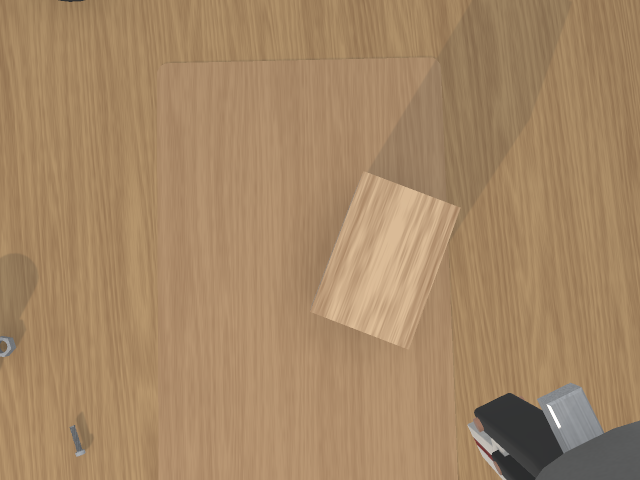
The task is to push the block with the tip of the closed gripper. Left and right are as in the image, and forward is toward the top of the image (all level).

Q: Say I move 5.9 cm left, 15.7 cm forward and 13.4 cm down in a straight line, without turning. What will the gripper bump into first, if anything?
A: The block
